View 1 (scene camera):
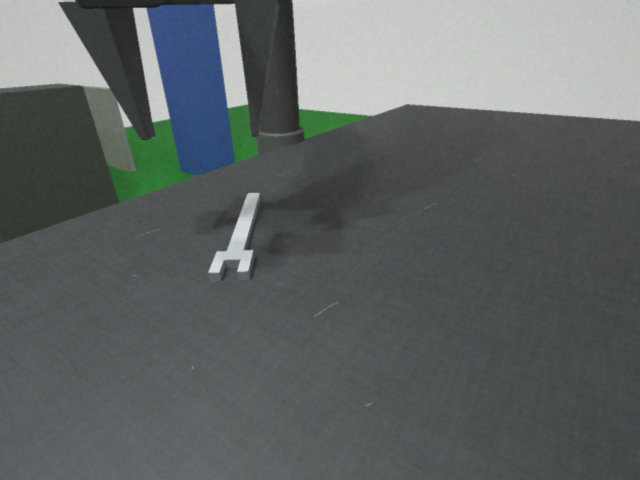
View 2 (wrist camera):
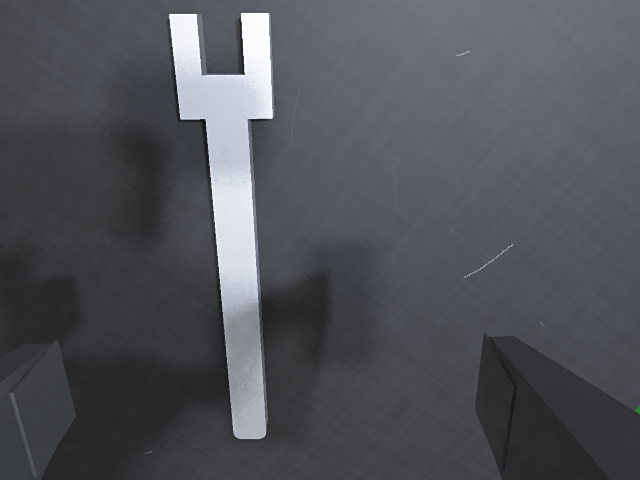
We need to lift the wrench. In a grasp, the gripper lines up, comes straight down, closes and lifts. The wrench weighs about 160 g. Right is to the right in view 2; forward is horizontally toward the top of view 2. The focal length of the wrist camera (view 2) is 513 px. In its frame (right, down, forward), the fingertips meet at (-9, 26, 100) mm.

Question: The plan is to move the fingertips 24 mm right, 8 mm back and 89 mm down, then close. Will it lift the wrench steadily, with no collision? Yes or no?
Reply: No

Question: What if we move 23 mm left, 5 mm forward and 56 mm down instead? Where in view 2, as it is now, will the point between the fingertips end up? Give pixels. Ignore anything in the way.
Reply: (210, 244)

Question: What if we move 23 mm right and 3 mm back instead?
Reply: (392, 388)

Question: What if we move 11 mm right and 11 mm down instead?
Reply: (330, 344)

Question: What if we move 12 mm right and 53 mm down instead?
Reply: (328, 263)

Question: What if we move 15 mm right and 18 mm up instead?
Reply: (356, 444)
